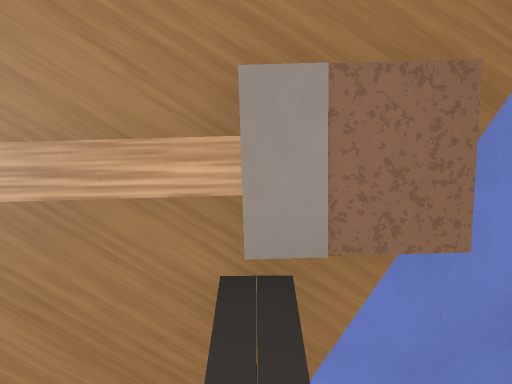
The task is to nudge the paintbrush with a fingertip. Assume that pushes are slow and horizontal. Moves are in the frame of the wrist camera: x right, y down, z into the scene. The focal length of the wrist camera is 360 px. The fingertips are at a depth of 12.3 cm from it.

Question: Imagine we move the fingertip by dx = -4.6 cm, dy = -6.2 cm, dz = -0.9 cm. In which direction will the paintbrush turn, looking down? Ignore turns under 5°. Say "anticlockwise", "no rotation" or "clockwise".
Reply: clockwise

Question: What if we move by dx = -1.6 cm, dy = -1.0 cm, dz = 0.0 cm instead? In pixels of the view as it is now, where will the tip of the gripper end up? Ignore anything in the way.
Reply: [208, 271]

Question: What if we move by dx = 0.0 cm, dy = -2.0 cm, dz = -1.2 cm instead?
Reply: [256, 245]

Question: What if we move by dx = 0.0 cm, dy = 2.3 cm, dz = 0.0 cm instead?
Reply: [256, 367]
